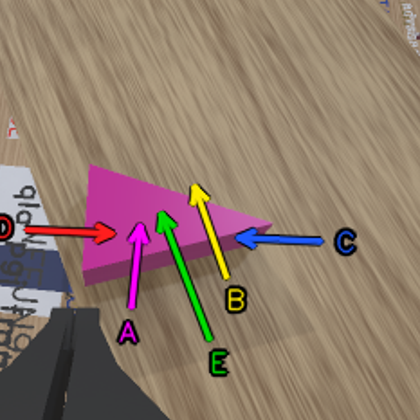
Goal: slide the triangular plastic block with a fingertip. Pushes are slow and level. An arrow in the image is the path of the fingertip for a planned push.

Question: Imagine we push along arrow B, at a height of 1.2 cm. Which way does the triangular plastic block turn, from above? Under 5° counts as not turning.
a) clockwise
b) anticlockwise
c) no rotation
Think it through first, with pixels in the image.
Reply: The push goes from (226, 277) to (195, 187).
In the image, it goes mostly up.
The center of mass is at (145, 229).
The push's line passes right of the center of mass.
Pushing up, right of the center of mass, turns it counterclockwise.
Answer: b
